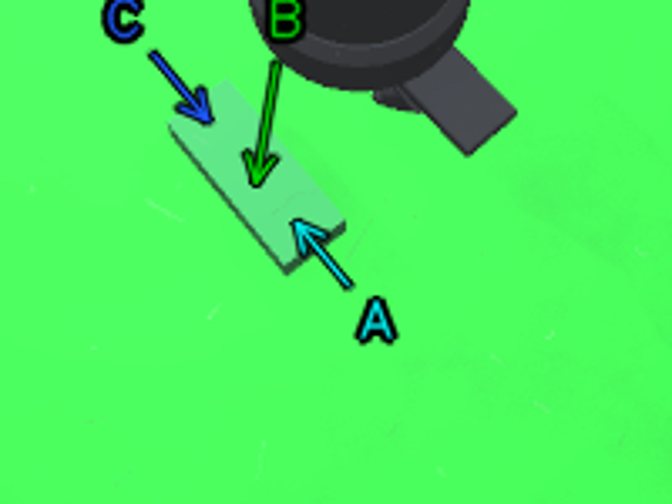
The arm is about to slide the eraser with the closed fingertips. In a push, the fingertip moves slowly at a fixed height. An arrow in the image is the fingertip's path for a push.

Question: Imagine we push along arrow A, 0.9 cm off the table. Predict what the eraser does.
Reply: It slides along with almost no turn.
